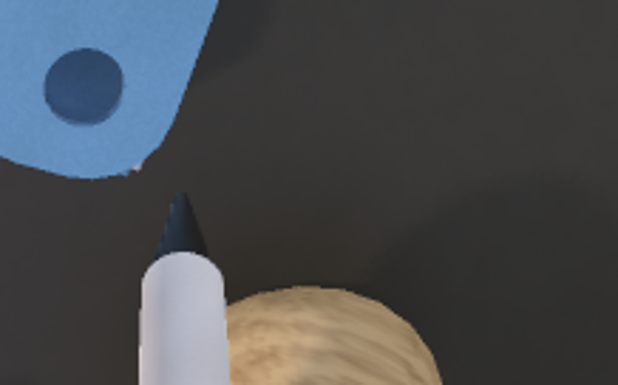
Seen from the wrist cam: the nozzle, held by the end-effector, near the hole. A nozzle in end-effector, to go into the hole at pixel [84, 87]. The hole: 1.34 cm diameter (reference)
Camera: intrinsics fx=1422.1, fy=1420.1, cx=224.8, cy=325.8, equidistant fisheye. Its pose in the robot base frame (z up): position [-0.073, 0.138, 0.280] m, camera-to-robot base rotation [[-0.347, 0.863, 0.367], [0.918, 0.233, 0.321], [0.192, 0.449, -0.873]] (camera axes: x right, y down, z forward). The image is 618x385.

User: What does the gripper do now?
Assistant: Swing the nozzle's back end 10° right, pivoting on its tip. Move the nozzle 7.7 mm left and 14.4 mm towards the camera. Then push it straight in.
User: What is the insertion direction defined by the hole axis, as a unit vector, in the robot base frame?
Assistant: [0.00, 0.00, -1.00]
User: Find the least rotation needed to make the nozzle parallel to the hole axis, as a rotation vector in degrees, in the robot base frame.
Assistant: [-8, -6, 0]
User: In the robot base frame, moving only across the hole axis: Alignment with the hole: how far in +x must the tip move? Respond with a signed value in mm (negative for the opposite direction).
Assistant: -6.1
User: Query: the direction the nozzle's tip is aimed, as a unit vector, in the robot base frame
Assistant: [-0.10, 0.13, -0.99]
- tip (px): (181, 197)
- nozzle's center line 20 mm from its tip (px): (182, 257)
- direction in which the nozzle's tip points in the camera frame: [-0.03, -0.50, 0.87]
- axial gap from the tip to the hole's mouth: 23.1 mm
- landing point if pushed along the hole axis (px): (158, 146)
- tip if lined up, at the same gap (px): (100, 133)
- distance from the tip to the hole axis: 16.3 mm
